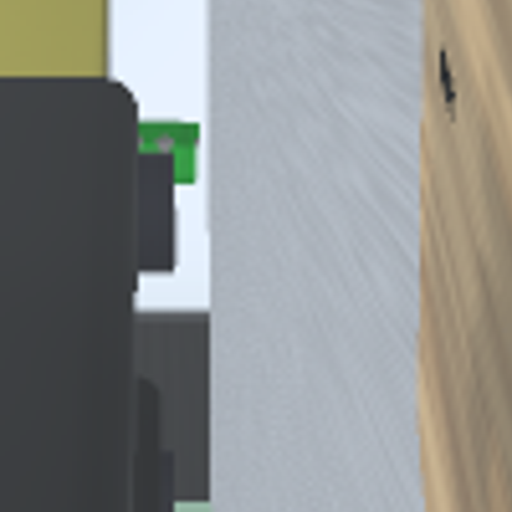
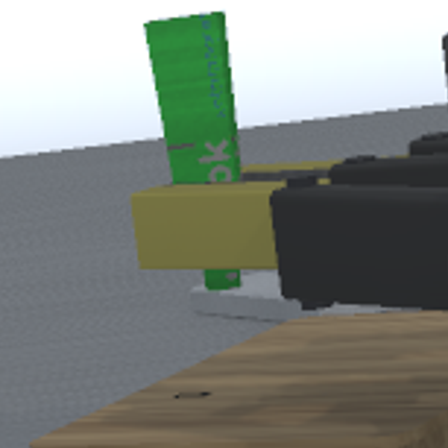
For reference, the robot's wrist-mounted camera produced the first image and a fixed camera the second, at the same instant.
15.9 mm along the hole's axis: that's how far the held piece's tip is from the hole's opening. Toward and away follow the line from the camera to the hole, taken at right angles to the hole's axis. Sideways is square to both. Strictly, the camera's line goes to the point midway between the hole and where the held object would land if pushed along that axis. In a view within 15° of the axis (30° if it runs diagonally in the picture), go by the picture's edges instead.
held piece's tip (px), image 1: x=198, y=152
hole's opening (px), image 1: x=447, y=83
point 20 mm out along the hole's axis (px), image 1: x=129, y=84
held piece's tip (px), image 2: x=224, y=289
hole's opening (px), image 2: x=192, y=395
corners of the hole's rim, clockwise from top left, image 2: x=171, y=397, x=179, y=393, x=213, y=392, x=205, y=396
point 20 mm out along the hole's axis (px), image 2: x=176, y=264
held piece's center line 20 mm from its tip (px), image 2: x=204, y=156
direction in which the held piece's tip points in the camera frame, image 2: [0.15, 0.98, 0.11]
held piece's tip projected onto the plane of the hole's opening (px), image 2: x=237, y=393
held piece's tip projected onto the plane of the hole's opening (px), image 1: x=465, y=151

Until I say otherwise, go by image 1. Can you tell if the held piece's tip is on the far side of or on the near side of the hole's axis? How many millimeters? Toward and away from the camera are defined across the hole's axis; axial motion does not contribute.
6.5 mm to the near side

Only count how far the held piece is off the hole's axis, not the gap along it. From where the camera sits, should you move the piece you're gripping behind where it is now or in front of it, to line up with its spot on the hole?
Behind

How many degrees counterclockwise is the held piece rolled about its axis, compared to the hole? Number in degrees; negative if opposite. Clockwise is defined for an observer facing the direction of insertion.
+14

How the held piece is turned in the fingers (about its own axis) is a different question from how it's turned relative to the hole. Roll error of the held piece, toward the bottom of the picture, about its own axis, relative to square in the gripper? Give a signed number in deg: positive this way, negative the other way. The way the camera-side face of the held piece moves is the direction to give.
-24

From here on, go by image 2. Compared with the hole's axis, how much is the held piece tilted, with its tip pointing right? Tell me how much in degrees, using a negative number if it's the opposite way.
+1
